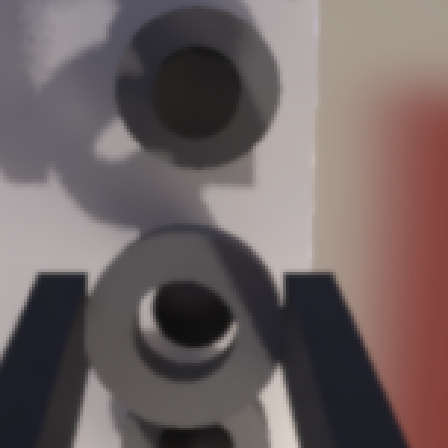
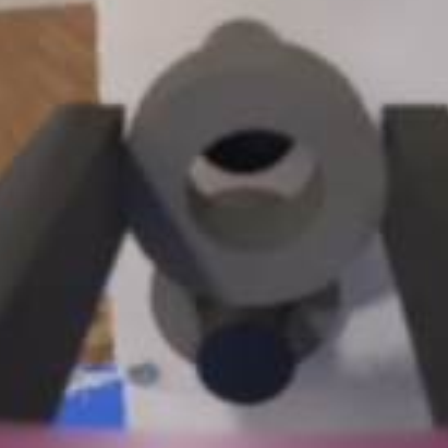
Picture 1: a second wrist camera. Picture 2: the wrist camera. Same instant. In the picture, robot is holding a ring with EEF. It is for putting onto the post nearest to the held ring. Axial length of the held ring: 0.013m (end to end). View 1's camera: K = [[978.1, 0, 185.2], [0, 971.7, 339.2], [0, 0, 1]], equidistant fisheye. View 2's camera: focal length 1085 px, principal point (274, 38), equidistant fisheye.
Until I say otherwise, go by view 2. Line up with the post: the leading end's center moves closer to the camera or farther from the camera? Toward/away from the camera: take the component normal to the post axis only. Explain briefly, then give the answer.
View 2: leading end at (250, 154), post at (243, 124)
View 1: leading end at (188, 316), post at (194, 308)
Let g be the gap along the axis, d the offset away from view 2's camera, and s the offset to the right in view 2
s ≈ 0.9 mm
In view 2 it looks 4.4 mm out along the axis: 0.31 g + 0.95 d - 0.01 s = 4.4
In view 1 it looks 1.6 mm out along the axis: 0.28 g - 0.96 d + 0.09 s = 1.6
Solving: g = 10.1 mm, d = 1.4 mm
=> closer
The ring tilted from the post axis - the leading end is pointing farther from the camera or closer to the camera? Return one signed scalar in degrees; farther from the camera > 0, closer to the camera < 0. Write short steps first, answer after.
If it were straight, the ring would be seen about 20° from end-on
It's seen about 24° from end-on
Its back end leans 24 - 20 = 4° farther from the camera, so its leading end points closer to the camera
=> -4
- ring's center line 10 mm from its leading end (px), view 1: (184, 328)
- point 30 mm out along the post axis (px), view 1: (190, 358)
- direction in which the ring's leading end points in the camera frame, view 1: [0.06, -0.24, 0.97]
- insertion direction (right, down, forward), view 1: [0.03, -0.31, 0.95]
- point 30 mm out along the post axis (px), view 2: (245, 196)
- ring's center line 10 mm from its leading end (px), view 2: (254, 183)
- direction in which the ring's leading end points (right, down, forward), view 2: [-0.06, -0.30, 0.95]
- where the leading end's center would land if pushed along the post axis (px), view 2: (250, 132)
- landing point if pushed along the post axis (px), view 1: (189, 302)
